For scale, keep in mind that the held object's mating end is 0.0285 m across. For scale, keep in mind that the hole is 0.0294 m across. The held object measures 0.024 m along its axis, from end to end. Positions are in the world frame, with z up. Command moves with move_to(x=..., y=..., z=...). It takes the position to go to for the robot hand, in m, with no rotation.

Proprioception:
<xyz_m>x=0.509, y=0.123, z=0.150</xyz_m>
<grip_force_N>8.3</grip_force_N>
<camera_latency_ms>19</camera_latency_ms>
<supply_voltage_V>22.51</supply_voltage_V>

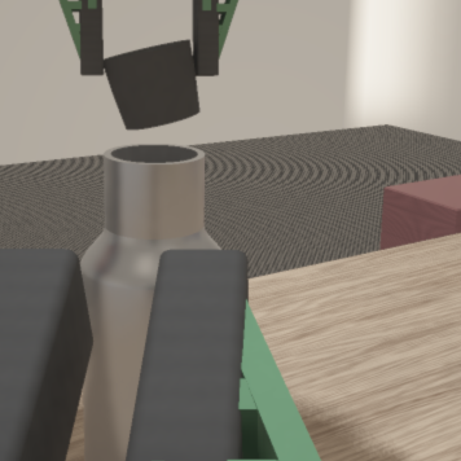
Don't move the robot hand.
move_to(x=0.509, y=0.123, z=0.150)
